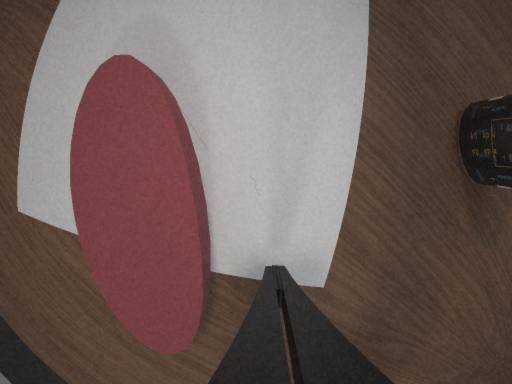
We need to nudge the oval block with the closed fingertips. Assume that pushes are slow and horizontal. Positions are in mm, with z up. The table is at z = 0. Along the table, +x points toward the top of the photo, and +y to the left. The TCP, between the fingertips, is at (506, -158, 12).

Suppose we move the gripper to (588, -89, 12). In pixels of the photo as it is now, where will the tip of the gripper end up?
(150, 128)

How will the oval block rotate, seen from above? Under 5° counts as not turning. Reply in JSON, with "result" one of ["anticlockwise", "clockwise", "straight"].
{"result": "anticlockwise"}

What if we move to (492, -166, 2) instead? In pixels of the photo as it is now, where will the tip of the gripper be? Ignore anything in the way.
(285, 286)

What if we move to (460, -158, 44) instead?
(275, 369)
